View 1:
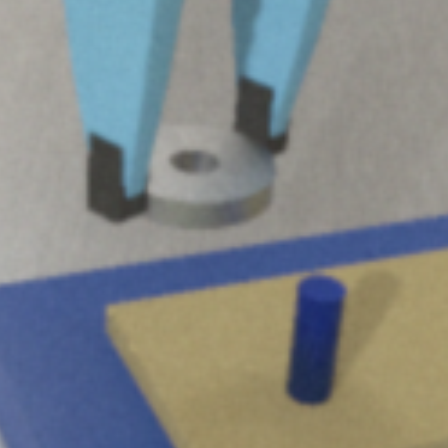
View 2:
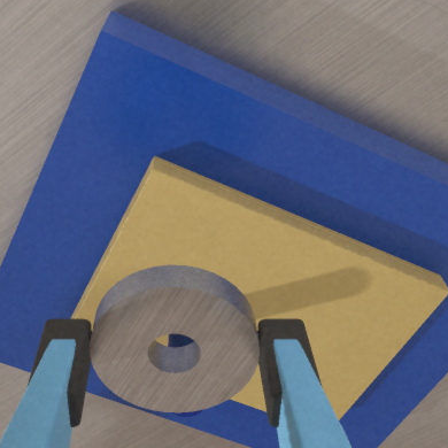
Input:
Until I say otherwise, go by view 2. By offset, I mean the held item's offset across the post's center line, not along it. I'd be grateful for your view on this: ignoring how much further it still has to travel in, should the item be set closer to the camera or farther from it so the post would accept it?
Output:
farther

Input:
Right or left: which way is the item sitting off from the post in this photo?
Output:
left

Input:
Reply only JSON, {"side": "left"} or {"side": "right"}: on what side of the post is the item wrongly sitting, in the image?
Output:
{"side": "left"}

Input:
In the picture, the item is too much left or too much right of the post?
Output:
Too much left
